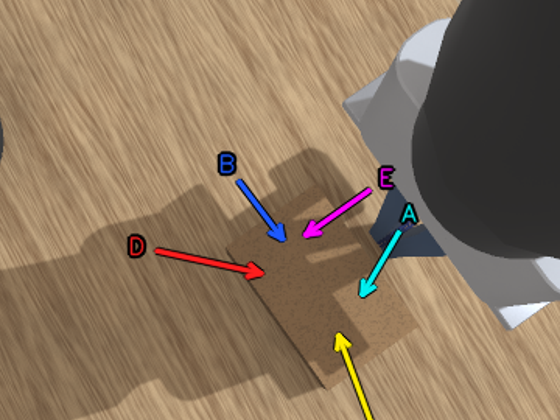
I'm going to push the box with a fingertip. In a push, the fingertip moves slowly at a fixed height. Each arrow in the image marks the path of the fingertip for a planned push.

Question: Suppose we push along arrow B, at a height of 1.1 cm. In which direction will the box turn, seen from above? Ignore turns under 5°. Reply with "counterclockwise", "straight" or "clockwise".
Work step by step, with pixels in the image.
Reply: The push goes from [239, 181] to [282, 238].
In the image, it goes mostly down.
The center of mass is at [318, 288].
The push's line passes through the center of mass.
Pushing down, through the center of mass, slides it with almost no turn.
Answer: straight
